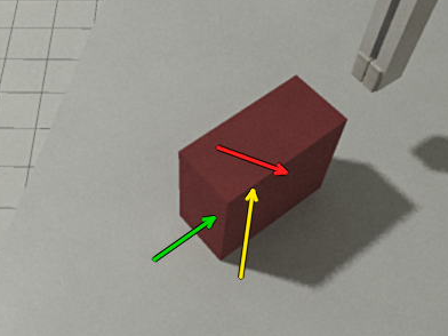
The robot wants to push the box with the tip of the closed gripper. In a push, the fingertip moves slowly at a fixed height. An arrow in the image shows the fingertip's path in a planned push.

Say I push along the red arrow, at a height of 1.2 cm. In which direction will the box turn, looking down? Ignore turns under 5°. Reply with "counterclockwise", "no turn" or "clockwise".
clockwise

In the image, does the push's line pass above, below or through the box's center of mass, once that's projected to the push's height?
Above it

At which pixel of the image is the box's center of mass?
(256, 171)

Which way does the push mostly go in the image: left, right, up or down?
right

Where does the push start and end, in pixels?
From (217, 147) to (285, 172)
